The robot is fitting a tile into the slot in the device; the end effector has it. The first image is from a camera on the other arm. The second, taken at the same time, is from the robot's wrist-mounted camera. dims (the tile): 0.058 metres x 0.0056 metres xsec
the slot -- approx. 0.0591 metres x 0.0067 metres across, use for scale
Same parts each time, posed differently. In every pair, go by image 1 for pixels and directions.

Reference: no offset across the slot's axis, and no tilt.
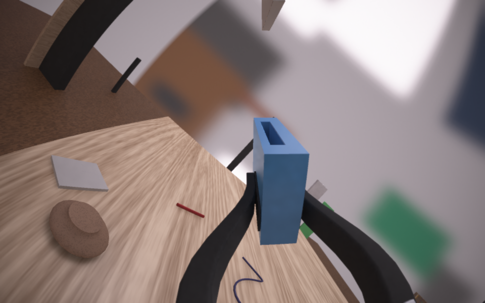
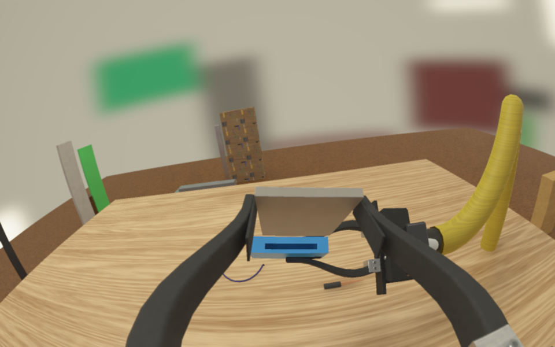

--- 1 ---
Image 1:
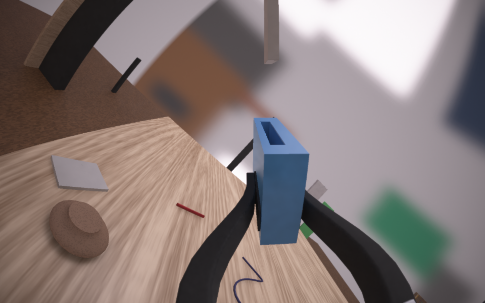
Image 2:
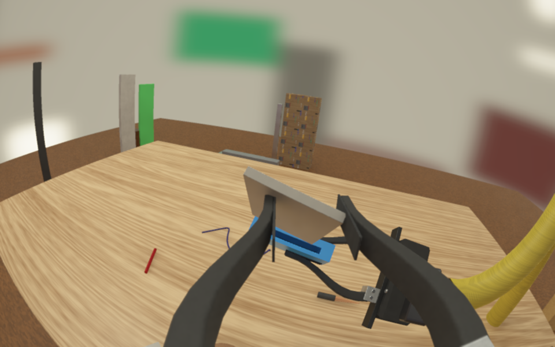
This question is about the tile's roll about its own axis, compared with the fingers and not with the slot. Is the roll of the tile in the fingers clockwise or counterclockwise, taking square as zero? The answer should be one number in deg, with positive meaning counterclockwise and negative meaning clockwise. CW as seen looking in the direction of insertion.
-26.1
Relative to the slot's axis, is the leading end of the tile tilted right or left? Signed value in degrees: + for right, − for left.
-0.1
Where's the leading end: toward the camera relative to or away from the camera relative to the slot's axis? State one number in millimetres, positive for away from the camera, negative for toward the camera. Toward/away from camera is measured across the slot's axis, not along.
12.7
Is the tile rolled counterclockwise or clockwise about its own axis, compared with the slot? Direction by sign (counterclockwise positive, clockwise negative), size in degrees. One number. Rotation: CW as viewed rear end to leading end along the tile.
-3.9
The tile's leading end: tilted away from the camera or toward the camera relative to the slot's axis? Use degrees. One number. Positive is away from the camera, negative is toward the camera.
3.2
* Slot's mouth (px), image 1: (269, 130)
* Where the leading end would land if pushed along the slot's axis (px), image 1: (269, 126)
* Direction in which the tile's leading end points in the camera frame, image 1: [0.00, 0.93, 0.36]

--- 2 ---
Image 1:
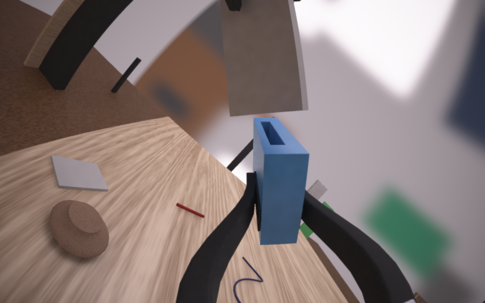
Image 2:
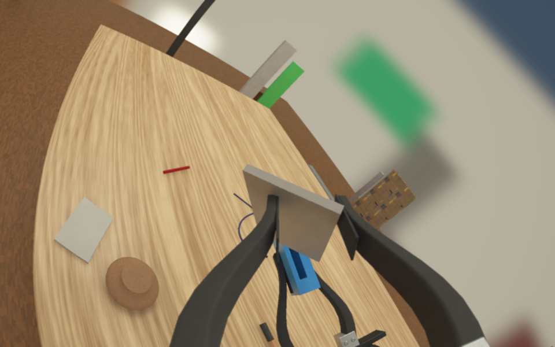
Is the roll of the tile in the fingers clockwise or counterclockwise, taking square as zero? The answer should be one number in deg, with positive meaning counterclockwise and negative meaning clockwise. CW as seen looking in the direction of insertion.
-28.6
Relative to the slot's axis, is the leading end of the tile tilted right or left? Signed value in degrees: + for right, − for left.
6.3
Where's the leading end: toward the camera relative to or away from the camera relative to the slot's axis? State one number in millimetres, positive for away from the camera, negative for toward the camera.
1.1
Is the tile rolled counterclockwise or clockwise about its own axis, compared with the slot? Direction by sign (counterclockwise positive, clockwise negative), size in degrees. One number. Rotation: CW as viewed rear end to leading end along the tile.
41.9
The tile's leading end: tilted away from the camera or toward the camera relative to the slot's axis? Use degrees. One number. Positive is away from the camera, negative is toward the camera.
-8.3
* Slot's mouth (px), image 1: (269, 130)
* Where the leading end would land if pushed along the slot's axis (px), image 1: (263, 129)
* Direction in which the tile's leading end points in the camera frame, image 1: [0.09, 0.98, 0.15]
